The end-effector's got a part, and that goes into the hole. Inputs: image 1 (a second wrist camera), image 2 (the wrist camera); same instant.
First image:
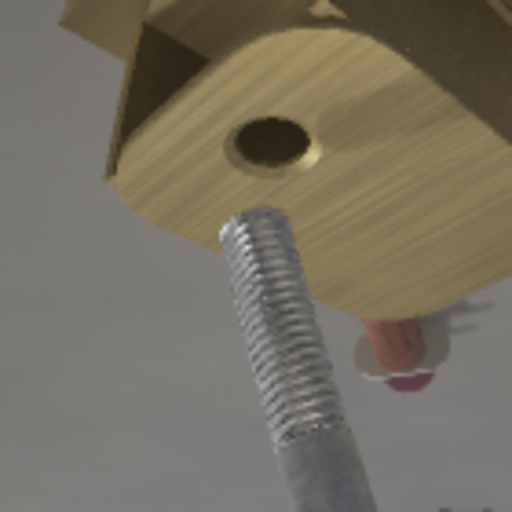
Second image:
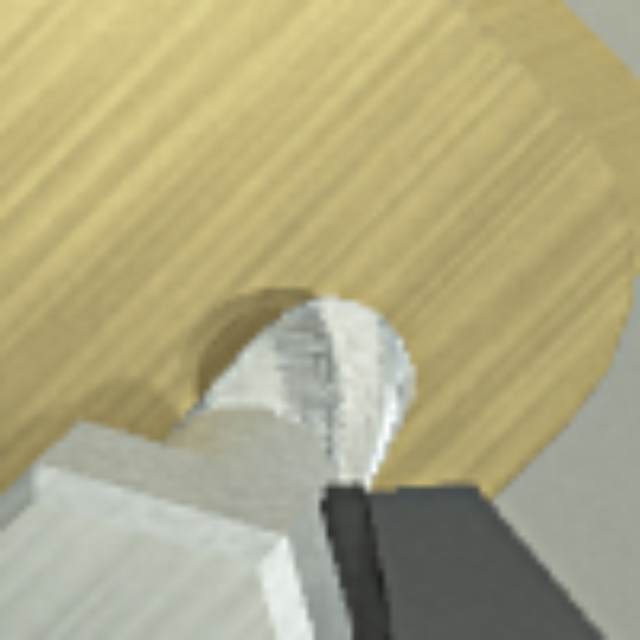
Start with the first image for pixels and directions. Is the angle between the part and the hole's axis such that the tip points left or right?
Left
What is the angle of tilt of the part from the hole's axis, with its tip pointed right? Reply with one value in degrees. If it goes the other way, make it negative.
-14
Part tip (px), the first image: (254, 227)
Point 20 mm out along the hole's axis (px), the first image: (269, 247)
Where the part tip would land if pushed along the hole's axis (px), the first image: (257, 166)
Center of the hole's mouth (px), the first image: (272, 148)
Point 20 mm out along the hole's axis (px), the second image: (302, 463)
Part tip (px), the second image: (332, 376)
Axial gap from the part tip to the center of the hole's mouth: 1.3 cm
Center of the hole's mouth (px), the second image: (278, 389)
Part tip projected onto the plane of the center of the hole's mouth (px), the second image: (314, 334)
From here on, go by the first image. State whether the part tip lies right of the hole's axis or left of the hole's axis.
Left
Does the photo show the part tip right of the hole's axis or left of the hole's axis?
Left
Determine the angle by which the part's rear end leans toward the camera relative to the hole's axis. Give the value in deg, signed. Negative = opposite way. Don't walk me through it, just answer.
-2
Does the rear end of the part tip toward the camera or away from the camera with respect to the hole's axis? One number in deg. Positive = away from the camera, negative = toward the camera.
2
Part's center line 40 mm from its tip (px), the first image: (318, 457)
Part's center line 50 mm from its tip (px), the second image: (202, 565)
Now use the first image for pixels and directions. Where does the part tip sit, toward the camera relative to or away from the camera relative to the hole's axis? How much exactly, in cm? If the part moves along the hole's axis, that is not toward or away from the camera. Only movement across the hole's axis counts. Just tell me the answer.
Away, 0.5 cm
